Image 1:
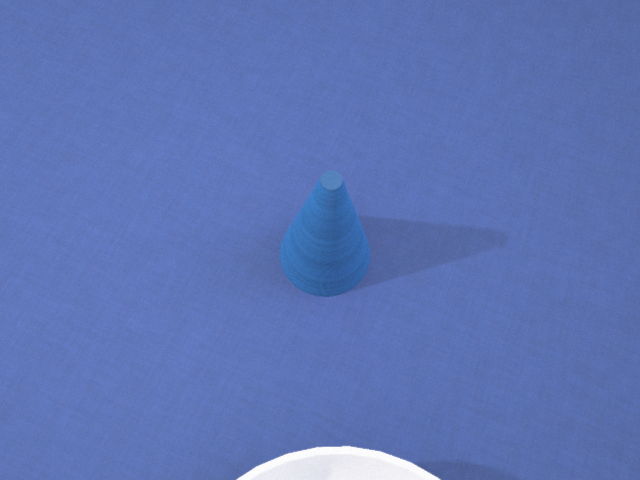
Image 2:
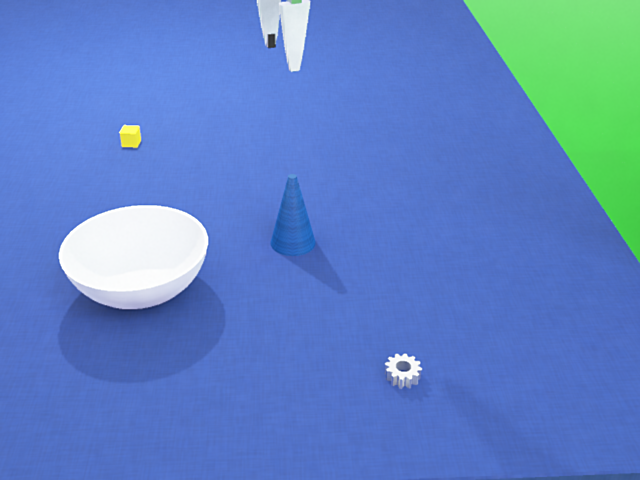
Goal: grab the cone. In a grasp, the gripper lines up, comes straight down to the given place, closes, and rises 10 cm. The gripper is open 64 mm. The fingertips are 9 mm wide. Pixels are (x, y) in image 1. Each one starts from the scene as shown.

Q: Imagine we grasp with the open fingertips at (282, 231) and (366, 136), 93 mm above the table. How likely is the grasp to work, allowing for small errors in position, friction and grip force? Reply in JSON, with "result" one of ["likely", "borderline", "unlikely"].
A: {"result": "likely"}

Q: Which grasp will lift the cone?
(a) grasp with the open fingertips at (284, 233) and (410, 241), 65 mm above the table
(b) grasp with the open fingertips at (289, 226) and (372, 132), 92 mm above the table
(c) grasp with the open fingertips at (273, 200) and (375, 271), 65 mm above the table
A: (b)

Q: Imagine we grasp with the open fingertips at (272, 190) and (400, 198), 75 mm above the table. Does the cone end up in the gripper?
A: Yes.
